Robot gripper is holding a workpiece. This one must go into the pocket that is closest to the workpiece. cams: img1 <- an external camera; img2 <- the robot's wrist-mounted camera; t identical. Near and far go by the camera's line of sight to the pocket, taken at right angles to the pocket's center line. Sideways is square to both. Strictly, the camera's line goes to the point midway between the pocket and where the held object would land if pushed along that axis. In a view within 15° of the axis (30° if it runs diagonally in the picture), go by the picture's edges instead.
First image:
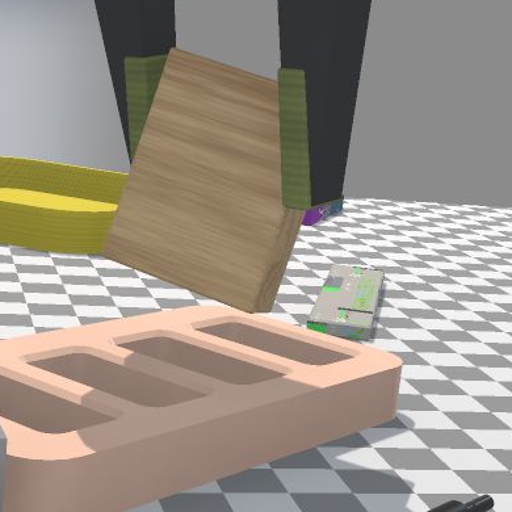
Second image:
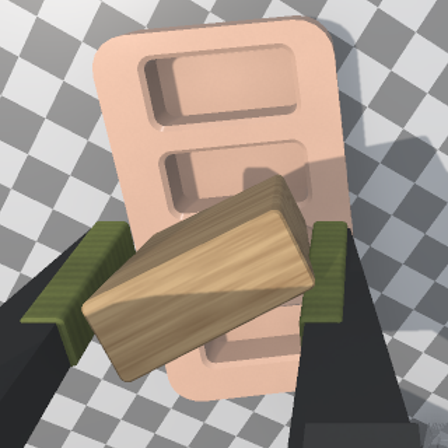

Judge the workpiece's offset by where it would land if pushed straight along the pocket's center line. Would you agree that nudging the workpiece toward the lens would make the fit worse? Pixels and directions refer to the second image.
No
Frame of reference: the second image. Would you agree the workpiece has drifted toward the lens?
No
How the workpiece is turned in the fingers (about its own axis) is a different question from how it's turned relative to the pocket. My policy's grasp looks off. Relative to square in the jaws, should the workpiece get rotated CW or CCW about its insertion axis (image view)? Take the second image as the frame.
CW
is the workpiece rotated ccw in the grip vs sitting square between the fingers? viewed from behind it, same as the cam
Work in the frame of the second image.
yes
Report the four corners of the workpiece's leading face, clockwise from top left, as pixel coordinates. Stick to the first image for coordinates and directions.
[101, 256], [128, 258], [269, 312], [248, 313]
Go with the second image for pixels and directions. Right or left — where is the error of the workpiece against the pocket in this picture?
Right
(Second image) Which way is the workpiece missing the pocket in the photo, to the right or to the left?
It's missing it to the right.
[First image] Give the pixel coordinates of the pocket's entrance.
[199, 355]
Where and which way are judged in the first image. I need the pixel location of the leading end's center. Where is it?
[185, 285]
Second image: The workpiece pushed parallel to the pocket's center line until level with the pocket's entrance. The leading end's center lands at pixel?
[241, 202]
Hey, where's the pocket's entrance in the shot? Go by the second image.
[236, 180]
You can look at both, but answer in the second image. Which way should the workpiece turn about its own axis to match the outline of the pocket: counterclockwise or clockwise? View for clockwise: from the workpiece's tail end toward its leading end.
clockwise
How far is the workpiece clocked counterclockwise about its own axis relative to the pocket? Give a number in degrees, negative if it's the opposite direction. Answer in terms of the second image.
+19
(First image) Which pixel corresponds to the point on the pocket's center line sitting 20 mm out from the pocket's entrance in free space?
[206, 279]
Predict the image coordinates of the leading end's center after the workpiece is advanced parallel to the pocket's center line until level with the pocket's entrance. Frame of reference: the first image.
[179, 360]
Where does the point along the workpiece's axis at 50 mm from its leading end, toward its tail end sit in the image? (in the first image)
[252, 92]
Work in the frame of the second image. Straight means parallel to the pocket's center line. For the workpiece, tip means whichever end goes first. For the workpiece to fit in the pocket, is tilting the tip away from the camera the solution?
No
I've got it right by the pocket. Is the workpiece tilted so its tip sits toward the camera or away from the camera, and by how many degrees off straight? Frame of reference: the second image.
Tip away from the camera, 15°
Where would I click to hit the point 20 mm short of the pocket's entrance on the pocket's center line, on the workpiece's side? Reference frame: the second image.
[224, 206]
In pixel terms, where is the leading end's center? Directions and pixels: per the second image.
[230, 230]
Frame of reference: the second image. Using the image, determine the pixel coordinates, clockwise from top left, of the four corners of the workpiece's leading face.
[152, 236], [280, 174], [305, 225], [180, 287]
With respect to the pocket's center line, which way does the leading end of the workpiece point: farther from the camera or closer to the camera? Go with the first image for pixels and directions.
closer
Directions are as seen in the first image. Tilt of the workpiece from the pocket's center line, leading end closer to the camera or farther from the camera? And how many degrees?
closer, 6°
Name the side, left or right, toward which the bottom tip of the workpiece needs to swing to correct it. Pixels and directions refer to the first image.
right
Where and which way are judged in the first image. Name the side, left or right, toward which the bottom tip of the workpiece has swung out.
left
